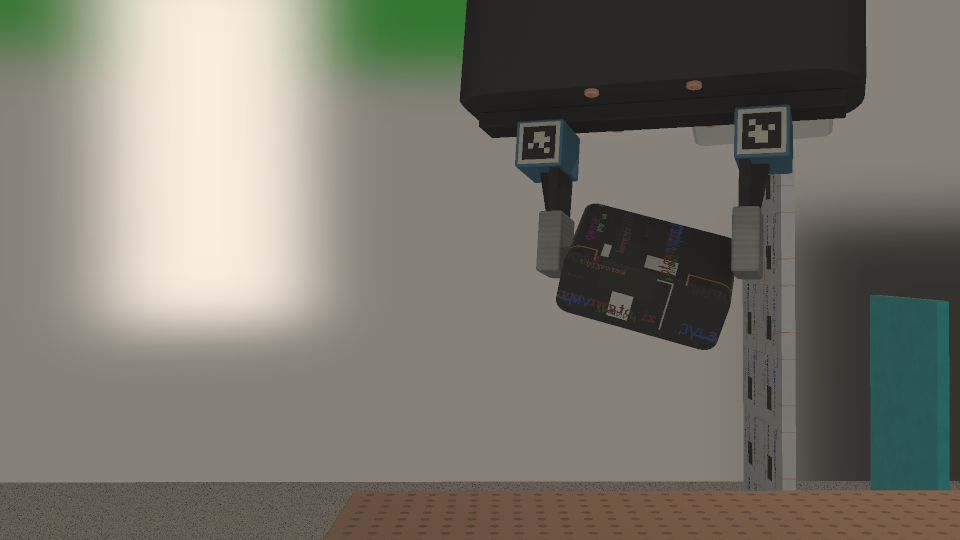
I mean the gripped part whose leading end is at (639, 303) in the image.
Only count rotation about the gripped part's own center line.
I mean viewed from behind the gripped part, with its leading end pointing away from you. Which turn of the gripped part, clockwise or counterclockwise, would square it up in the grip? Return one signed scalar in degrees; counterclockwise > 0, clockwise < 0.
-18.9
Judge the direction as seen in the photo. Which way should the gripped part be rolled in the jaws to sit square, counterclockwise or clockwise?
counterclockwise
